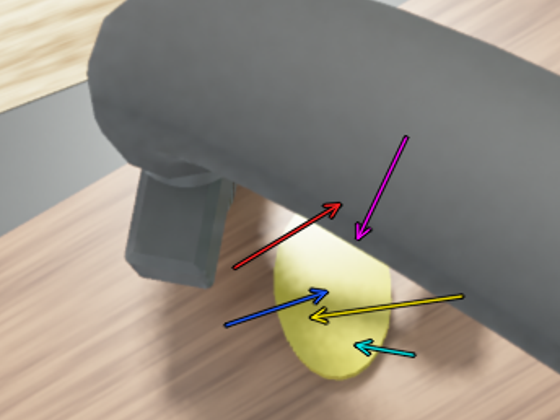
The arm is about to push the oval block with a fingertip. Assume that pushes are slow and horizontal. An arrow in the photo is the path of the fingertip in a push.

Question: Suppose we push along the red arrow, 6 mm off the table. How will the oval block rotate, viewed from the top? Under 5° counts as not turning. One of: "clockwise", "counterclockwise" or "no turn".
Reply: clockwise
